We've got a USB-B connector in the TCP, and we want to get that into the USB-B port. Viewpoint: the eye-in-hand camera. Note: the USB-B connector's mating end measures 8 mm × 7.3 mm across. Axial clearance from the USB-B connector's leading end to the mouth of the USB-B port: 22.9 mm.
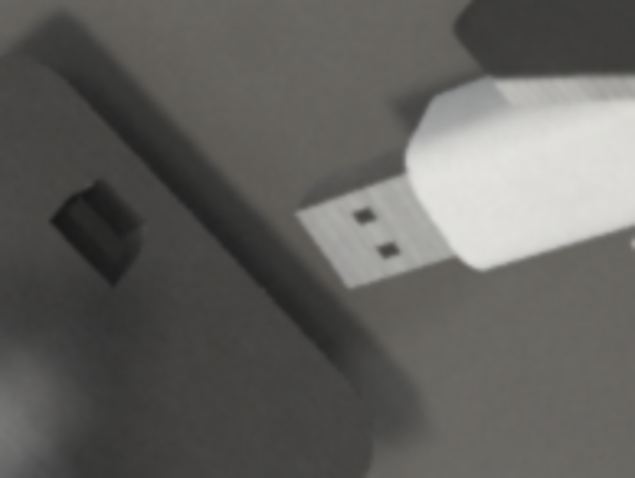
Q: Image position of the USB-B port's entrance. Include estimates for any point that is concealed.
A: [103, 227]
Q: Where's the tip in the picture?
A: [335, 224]
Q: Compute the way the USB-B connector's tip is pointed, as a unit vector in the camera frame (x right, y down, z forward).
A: [-0.76, 0.29, 0.58]
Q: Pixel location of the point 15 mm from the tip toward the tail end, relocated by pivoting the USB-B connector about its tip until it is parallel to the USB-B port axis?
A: [463, 162]
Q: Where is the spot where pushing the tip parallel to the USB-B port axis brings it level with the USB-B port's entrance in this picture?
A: [176, 302]
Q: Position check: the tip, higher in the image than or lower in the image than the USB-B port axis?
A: Lower
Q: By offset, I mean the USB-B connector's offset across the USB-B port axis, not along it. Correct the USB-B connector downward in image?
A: No
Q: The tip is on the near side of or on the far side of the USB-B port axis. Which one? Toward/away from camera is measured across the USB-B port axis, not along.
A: Far side
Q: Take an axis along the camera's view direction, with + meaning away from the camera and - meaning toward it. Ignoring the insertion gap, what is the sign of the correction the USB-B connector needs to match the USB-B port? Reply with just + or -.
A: -
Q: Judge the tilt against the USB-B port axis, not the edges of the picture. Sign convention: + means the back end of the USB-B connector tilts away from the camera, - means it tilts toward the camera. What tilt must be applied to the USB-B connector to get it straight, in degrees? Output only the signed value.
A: -9.5
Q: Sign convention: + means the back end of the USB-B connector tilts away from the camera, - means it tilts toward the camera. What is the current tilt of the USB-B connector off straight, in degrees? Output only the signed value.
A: +9.5
